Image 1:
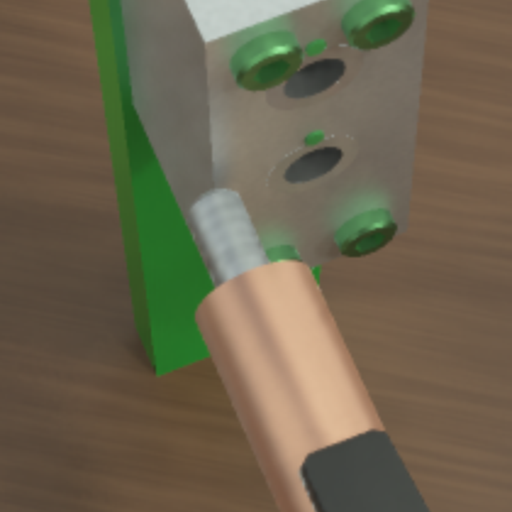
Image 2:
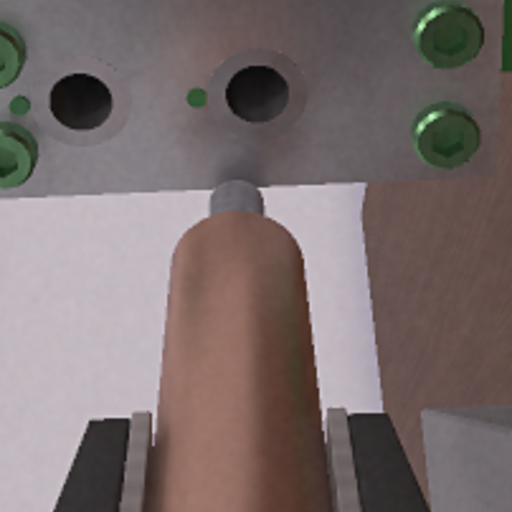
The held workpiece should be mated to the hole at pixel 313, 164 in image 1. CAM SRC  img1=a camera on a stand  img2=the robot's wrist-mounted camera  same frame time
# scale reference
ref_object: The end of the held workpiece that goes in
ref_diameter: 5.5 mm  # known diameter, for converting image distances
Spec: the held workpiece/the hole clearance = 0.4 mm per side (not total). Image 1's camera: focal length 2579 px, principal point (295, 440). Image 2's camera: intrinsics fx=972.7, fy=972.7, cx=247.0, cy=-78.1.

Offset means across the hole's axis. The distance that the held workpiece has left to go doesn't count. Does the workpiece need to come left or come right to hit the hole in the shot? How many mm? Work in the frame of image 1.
Right, 10.6 mm
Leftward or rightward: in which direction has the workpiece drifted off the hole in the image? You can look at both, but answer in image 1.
Leftward
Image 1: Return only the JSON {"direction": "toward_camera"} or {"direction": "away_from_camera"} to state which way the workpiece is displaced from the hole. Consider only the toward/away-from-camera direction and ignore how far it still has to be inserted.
{"direction": "toward_camera"}
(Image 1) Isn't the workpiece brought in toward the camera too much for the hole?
Yes
